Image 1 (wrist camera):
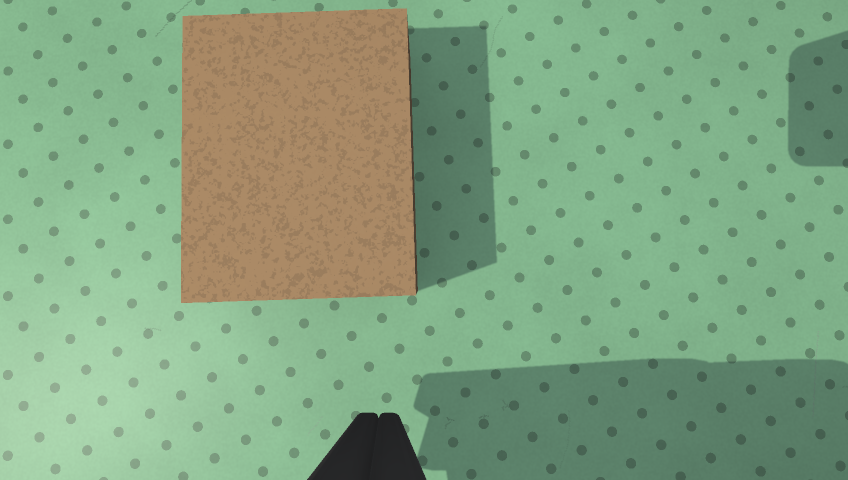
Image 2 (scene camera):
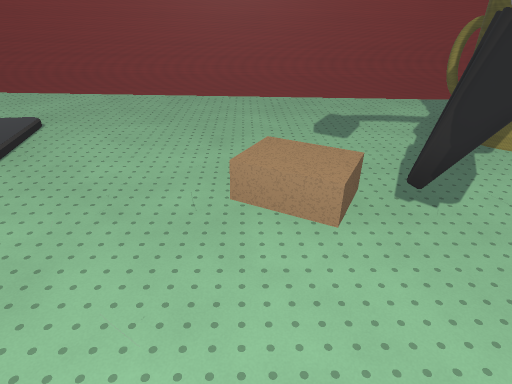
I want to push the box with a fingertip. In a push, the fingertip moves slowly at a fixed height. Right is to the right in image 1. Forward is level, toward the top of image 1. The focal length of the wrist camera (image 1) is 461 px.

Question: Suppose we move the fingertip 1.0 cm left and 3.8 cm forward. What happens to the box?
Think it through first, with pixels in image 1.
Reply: The push goes from (379, 425) to (334, 251).
In image 1, it goes mostly up.
The center of mass is at (310, 165). Projected to the push's height, it's at (307, 162).
The push's line passes through the center of mass.
Pushing up, through the center of mass, slides it with almost no turn.
Answer: It slides along with almost no turn.
